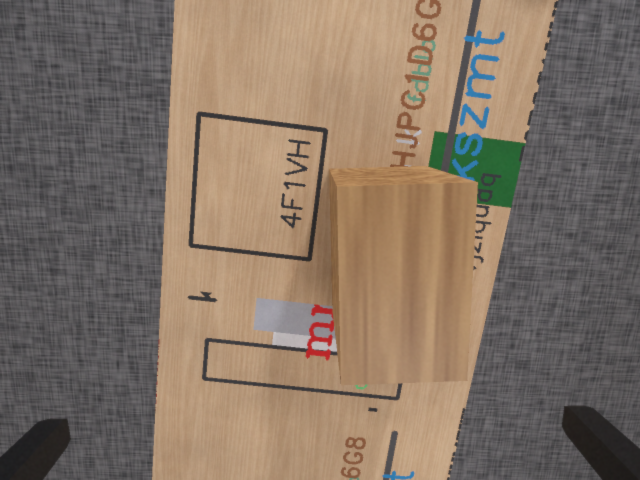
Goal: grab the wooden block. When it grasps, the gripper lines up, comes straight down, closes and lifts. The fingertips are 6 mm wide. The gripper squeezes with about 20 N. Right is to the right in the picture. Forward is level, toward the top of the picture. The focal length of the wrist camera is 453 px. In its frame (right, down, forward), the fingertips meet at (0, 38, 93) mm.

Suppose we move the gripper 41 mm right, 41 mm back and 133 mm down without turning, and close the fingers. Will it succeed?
Yes.

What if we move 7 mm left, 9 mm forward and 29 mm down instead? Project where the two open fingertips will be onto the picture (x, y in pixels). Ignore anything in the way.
(97, 328) and (482, 319)

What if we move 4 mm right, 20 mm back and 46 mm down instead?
(166, 391) and (489, 383)

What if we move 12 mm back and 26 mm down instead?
(125, 404) and (503, 394)

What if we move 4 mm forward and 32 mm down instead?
(128, 339) and (501, 331)

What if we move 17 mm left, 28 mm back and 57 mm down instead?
(117, 395) and (416, 387)
